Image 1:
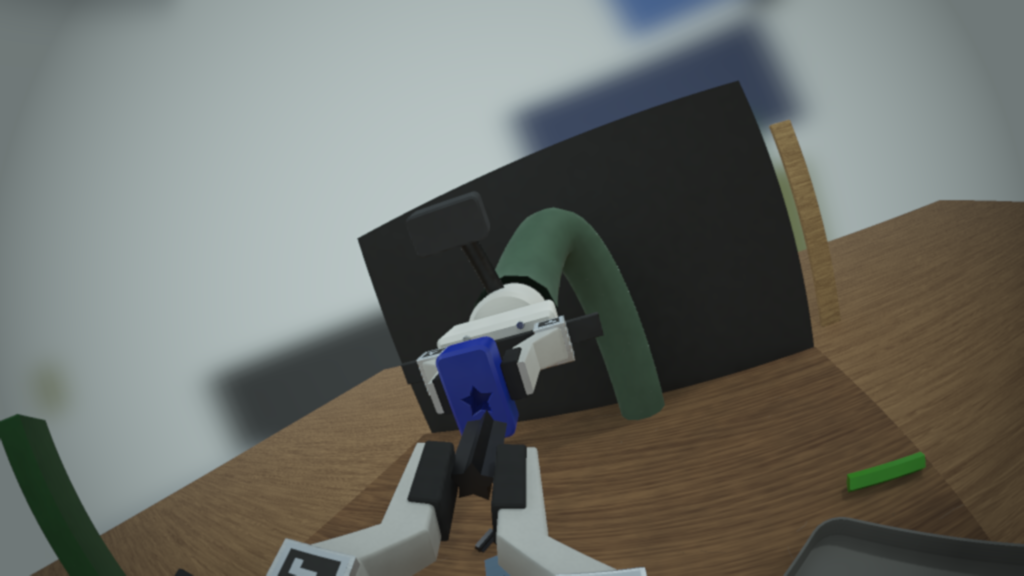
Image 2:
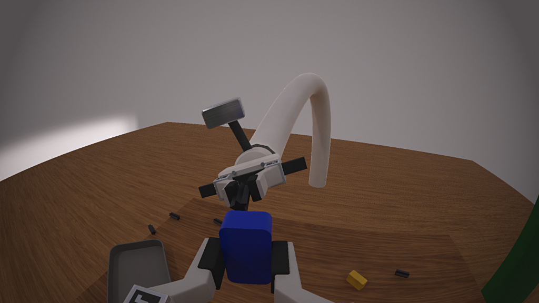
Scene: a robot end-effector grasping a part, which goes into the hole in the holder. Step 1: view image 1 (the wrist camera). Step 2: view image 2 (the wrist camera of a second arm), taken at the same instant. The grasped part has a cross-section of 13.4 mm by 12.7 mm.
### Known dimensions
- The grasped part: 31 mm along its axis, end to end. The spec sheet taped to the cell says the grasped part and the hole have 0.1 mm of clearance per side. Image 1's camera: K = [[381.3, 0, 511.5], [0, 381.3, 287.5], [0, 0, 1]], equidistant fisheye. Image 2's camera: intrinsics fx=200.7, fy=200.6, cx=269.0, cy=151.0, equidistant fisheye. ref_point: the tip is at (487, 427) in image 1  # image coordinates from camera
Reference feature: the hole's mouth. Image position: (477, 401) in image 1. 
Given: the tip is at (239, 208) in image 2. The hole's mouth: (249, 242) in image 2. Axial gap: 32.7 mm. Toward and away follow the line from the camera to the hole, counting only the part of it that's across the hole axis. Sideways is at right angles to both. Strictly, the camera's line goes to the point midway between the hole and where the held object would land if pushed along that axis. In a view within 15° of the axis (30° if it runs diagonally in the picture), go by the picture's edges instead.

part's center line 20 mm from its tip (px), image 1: (478, 460)
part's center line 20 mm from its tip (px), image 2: (242, 195)
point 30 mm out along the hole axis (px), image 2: (253, 213)
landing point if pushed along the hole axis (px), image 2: (230, 238)
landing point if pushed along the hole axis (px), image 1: (500, 391)

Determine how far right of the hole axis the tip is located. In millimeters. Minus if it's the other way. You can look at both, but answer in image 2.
-10.9

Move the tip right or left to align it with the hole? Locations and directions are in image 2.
right

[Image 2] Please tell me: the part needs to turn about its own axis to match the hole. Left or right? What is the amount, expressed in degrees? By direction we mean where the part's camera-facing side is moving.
17° right

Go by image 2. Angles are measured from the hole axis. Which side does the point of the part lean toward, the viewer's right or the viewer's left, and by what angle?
The viewer's right, 2°

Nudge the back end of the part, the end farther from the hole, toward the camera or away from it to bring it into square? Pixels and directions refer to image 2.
Toward the camera

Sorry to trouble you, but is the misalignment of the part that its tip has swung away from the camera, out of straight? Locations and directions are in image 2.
No
